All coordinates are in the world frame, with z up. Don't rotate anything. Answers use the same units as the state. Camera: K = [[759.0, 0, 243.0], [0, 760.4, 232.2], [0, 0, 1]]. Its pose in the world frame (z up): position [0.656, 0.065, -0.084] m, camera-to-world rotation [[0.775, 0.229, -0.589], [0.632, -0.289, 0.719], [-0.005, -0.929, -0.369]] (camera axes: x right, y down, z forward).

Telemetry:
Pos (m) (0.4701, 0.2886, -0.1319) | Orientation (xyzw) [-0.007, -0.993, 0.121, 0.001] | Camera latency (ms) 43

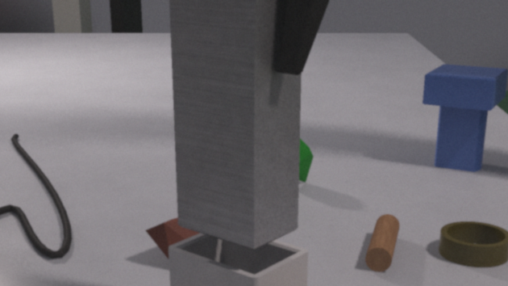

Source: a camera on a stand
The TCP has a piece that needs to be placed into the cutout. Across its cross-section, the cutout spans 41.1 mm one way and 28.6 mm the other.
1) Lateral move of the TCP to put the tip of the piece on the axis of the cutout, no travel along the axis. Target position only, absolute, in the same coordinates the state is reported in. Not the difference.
(0.4701, 0.2886, -0.1319)

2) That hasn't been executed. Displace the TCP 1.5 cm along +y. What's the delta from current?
(0.0000, 0.0150, 0.0000)
